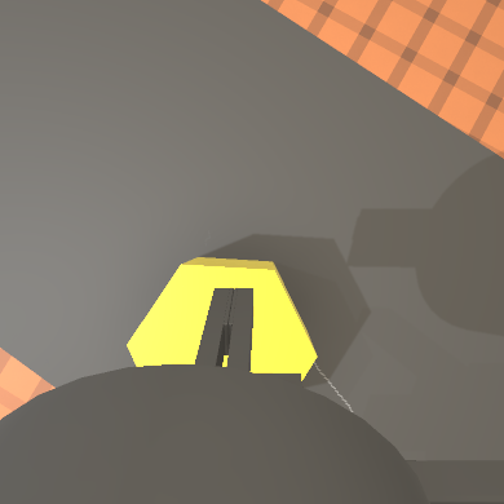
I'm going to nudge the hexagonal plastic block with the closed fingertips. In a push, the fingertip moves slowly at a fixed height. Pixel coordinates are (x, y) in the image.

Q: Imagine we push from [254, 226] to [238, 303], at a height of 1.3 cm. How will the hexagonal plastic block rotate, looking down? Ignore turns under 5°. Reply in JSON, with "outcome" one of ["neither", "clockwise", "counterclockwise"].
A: {"outcome": "neither"}
